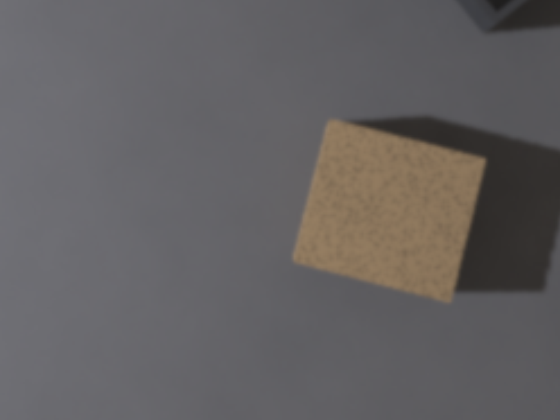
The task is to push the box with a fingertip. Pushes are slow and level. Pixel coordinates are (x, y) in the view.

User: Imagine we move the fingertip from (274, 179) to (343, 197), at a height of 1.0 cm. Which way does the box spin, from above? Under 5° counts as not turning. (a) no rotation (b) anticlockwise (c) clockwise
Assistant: a
